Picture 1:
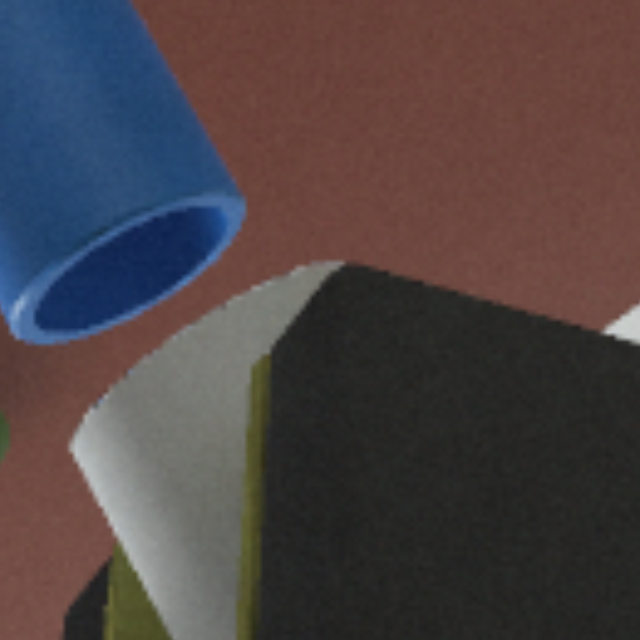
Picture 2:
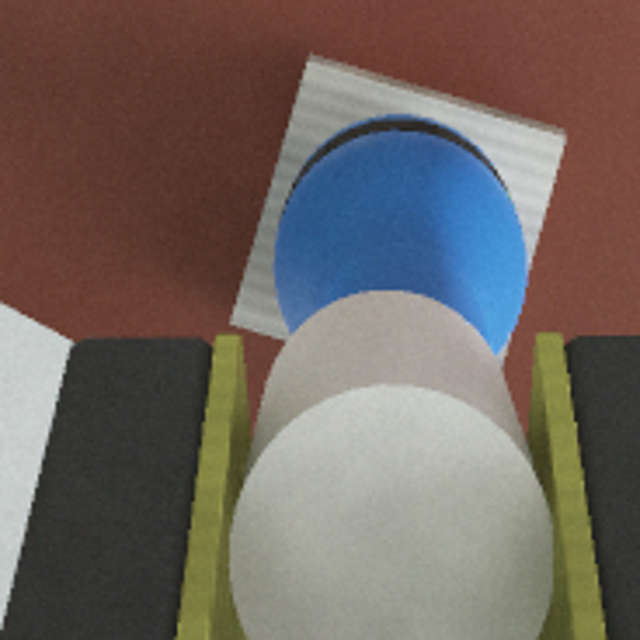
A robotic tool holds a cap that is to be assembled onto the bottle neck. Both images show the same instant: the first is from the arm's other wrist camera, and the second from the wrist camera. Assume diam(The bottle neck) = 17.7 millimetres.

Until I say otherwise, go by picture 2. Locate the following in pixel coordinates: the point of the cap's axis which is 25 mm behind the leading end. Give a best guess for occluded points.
[392, 550]
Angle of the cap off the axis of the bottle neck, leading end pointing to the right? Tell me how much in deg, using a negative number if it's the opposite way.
-1
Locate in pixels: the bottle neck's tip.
[405, 395]
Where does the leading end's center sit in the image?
[386, 418]
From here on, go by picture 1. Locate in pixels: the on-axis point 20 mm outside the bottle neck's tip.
[274, 540]
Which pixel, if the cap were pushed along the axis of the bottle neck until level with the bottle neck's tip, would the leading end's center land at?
[158, 251]
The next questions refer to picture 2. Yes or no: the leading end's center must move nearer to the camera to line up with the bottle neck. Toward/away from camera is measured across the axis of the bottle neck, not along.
no
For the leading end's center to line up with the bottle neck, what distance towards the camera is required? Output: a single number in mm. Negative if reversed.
-1
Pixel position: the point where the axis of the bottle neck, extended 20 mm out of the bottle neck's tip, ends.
[409, 498]
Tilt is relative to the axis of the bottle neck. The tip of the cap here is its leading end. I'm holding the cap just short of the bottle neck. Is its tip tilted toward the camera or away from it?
Away from the camera.
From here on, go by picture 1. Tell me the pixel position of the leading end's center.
[215, 358]
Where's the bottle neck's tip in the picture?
[133, 270]
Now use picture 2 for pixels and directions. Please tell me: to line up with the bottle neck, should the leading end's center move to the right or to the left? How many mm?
right, 2 mm
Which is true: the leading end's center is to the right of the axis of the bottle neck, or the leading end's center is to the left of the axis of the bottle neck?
left
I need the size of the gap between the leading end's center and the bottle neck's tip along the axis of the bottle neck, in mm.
8 mm
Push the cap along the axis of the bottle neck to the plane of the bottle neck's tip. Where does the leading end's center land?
[386, 381]
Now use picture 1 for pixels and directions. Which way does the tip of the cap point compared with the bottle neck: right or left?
Left
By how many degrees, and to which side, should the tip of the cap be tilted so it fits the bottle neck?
2° to the right
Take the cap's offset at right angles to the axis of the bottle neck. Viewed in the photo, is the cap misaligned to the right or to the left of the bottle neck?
Right
